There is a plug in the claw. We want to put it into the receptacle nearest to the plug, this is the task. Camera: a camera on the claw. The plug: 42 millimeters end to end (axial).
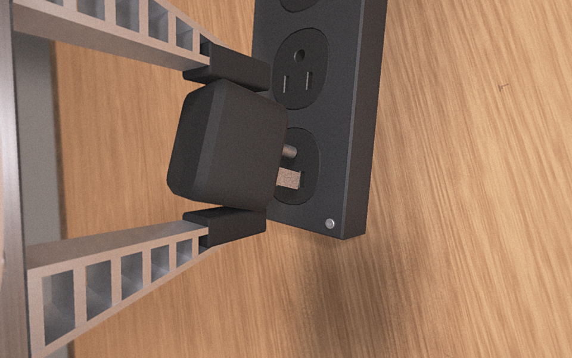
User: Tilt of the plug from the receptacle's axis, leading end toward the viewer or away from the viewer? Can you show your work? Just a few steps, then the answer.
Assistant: If it were straight, the plug would be seen about 41° from end-on
It's seen about 52° from end-on
Its tail end leans 52 - 41 = 11° away from the viewer, so its leading end points toward the viewer
Final answer: toward
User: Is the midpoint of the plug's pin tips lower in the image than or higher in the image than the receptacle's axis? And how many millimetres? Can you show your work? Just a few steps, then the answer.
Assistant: Leading end at (290, 167), receptacle at (291, 166)
Gap along the axis ≈ 7.9 mm
Pushed straight in, it lands at (303, 167)
Its miss has a component of 1.0 px toward the bottom of the picture
Scale that way ≈ 2.36 px/mm
Offset = 1.0 / 2.36 = 0.4 mm
Final answer: lower, 0.4 mm
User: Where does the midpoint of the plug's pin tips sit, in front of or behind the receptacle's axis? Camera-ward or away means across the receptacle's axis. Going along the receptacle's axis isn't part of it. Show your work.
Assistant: Leading end at (290, 167), receptacle at (291, 166)
Gap along the axis ≈ 7.9 mm
Pushed straight in, it lands at (303, 167)
Its miss has a component of 12.3 px toward the viewer
Scale that way ≈ 1.81 px/mm
Offset = 12.3 / 1.81 = 6.8 mm
Final answer: in front
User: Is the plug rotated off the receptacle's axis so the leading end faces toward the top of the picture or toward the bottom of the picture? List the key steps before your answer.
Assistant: Leading end at (290, 167)
30 mm back along its center line: (223, 148)
If it were straight, that would be at (230, 164)
The difference has a component of 16.9 px toward the top of the picture
At about 3.04 px/mm, that's 16.9 / 3.04 = 5.6 mm
Its tail end leans asin(5.6 / 30) = 11° that way, so its leading end points toward the bottom of the picture
Final answer: down
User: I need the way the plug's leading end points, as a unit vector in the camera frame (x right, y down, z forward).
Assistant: [0.77, 0.19, 0.61]
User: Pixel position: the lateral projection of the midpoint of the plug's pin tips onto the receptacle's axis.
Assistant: (278, 165)
